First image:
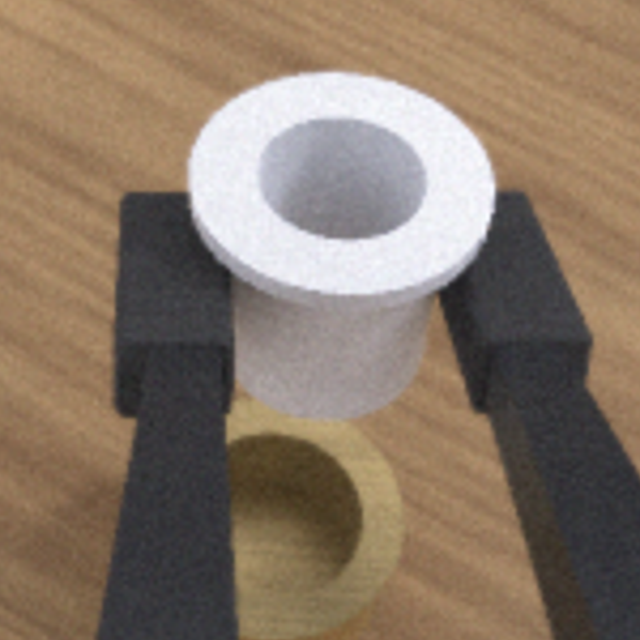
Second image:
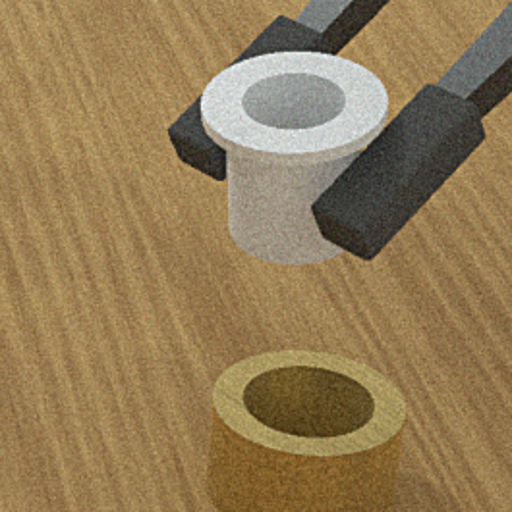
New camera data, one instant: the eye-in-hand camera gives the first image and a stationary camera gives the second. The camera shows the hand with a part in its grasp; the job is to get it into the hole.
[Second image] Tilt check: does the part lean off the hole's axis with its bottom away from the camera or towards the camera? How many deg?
8° away

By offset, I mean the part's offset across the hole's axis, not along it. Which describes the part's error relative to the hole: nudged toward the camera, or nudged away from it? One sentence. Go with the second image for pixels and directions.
It's nudged toward the camera.

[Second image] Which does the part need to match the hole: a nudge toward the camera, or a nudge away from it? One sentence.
It needs a nudge away from the camera.

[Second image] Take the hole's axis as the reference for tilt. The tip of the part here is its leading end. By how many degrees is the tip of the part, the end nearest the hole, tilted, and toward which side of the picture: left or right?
4° to the right

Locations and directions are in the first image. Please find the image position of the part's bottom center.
(322, 338)

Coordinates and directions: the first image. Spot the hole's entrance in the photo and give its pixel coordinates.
(272, 514)

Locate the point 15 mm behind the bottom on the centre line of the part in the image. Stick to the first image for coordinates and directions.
(336, 228)

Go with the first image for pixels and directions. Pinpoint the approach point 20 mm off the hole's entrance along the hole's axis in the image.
(292, 435)

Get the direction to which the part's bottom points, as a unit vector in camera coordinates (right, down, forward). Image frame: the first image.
[0.00, 0.72, 0.69]

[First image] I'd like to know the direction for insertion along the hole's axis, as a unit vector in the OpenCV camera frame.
[-0.03, 0.60, 0.80]

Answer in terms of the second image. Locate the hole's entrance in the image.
(308, 401)

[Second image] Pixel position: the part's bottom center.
(295, 224)

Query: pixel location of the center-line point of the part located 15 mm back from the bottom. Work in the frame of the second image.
(294, 139)

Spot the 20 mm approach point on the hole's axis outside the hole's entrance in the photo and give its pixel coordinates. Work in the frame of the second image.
(319, 287)

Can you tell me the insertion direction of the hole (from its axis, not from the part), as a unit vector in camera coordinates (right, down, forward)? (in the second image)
[0.02, 0.87, 0.49]

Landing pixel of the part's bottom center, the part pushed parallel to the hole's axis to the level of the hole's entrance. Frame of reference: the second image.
(279, 406)

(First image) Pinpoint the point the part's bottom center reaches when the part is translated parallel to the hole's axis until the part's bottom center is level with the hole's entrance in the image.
(287, 477)
